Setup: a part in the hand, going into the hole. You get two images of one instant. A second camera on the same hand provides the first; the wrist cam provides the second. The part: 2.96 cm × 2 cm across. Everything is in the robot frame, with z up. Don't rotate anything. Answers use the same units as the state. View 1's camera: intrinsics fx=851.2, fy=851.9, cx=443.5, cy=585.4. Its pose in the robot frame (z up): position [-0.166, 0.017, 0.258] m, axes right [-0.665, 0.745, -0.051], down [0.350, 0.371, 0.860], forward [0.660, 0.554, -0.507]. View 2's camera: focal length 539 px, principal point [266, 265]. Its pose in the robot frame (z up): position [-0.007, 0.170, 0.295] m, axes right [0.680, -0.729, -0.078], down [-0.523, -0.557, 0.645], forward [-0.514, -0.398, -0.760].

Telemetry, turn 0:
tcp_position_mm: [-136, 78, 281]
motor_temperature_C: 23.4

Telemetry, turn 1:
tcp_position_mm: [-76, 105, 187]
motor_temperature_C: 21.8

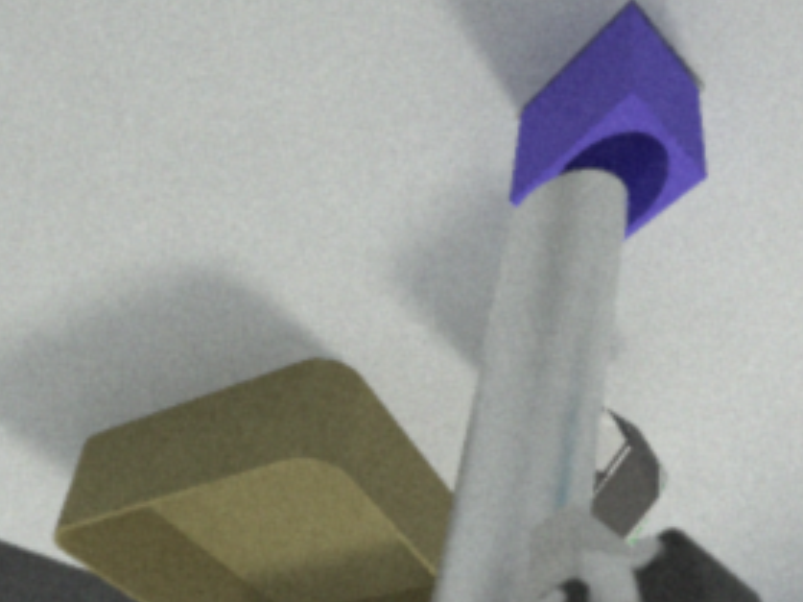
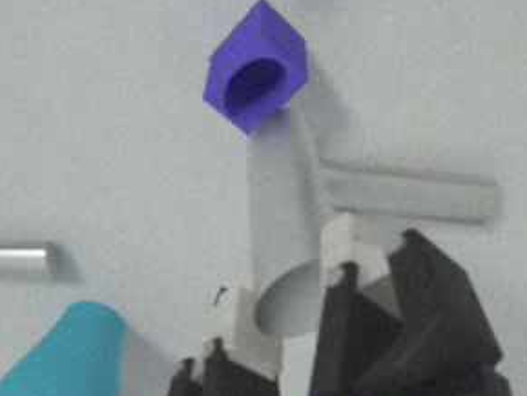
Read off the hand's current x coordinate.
-76 mm
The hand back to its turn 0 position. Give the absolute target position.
[-136, 78, 281]
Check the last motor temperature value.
21.8 C
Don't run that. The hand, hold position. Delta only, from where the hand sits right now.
[0, 0, 0]
